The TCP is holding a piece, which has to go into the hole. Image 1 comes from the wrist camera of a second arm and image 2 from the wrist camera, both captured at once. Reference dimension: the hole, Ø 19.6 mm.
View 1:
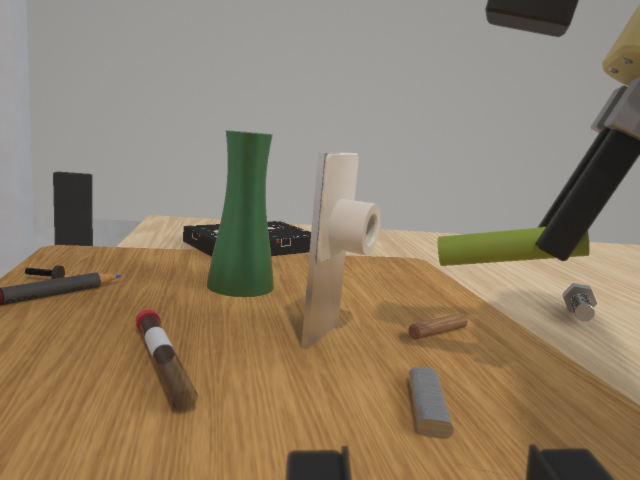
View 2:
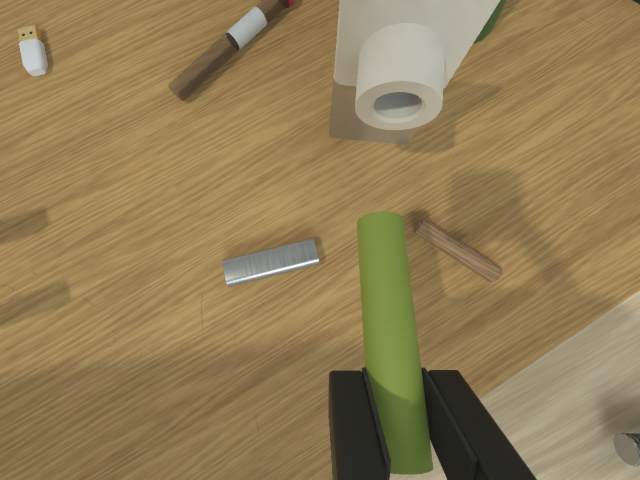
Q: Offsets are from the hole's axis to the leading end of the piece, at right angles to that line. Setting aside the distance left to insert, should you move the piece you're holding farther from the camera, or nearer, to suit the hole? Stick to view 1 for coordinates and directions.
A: Farther
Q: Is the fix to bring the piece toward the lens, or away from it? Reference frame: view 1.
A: Away from the lens, 2 mm.
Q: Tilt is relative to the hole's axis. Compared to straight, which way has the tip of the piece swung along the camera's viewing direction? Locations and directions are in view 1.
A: Toward the camera
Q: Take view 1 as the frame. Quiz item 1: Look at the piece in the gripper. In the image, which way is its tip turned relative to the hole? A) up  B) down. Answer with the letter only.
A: B
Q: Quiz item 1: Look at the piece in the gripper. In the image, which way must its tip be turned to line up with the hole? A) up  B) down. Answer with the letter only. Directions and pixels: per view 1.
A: A
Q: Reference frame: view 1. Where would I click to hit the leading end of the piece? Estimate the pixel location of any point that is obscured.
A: (439, 251)
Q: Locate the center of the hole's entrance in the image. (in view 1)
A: (371, 229)
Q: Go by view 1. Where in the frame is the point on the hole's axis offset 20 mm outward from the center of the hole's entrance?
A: (400, 234)
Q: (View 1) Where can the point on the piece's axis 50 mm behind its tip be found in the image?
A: (524, 244)
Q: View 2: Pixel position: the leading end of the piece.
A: (379, 222)
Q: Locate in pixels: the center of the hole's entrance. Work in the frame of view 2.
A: (397, 108)
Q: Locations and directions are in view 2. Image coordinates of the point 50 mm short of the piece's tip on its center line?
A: (391, 351)
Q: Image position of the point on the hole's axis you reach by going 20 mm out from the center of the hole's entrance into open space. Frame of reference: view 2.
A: (394, 154)
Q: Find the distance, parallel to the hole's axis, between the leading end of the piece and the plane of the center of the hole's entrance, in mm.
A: 47 mm
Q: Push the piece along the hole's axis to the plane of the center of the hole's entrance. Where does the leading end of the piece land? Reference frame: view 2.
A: (386, 115)
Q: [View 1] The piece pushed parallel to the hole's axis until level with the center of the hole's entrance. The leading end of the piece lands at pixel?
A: (369, 238)
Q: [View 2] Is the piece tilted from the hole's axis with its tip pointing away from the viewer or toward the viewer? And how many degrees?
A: away, 13 degrees
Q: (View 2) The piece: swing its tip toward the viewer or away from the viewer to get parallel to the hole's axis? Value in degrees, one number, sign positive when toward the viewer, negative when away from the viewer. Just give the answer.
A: 13
